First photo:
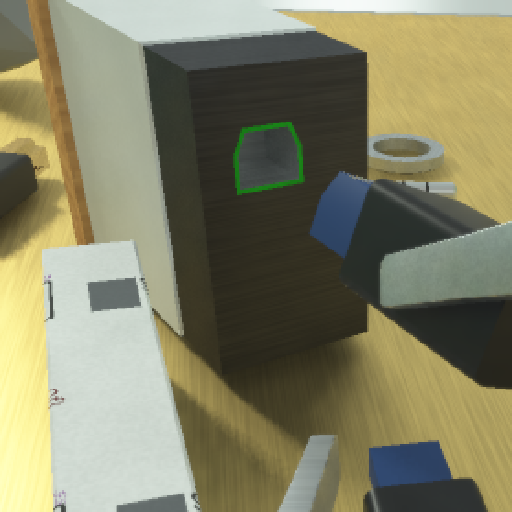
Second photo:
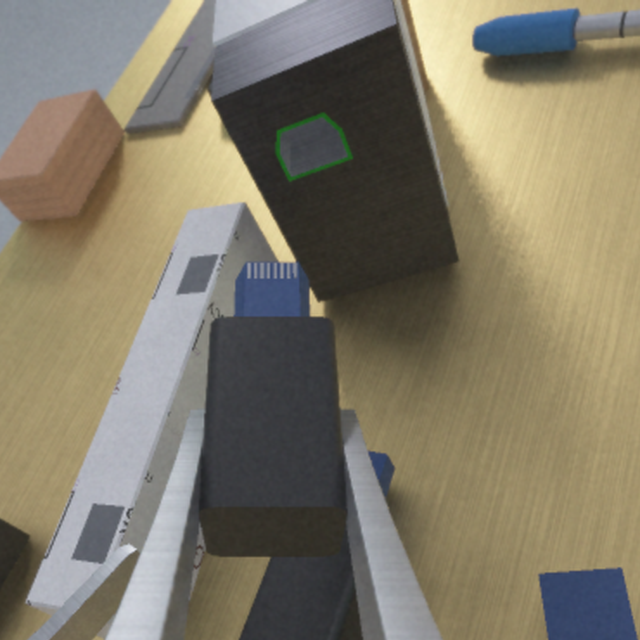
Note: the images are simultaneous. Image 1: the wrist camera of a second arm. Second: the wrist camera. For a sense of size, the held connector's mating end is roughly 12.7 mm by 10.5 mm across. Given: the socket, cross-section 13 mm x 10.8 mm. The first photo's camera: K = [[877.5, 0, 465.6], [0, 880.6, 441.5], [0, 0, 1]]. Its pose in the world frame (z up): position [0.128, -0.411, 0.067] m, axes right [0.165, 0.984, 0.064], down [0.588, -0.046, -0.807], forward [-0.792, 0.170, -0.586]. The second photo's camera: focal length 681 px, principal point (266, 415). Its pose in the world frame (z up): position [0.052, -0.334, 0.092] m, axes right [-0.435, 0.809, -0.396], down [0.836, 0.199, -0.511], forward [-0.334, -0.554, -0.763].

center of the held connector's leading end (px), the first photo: (351, 209)
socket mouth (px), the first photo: (268, 157)
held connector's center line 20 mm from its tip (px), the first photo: (424, 255)
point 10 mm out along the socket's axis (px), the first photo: (293, 173)
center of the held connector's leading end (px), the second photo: (272, 283)
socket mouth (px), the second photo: (310, 146)
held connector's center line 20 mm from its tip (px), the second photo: (272, 375)
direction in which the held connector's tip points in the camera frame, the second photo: [0.00, -0.83, 0.56]
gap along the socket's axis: 42 mm
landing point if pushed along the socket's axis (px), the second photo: (271, 137)
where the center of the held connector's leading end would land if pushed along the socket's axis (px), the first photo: (234, 135)
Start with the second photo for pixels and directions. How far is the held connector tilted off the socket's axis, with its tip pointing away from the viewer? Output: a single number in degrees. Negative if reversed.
0
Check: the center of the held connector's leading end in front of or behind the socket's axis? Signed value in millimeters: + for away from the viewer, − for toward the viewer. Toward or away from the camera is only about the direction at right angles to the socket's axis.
-3
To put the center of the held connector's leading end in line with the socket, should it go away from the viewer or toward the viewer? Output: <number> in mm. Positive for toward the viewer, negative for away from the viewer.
-3
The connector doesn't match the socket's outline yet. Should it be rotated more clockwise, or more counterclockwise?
It should be rotated more counterclockwise.
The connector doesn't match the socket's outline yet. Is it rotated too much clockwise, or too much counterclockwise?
It's rotated too much clockwise.
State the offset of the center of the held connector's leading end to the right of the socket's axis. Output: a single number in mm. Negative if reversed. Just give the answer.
-8
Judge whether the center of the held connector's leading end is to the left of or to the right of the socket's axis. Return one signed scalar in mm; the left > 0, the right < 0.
8
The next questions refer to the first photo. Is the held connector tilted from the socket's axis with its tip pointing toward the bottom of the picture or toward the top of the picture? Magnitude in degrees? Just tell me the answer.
0 degrees
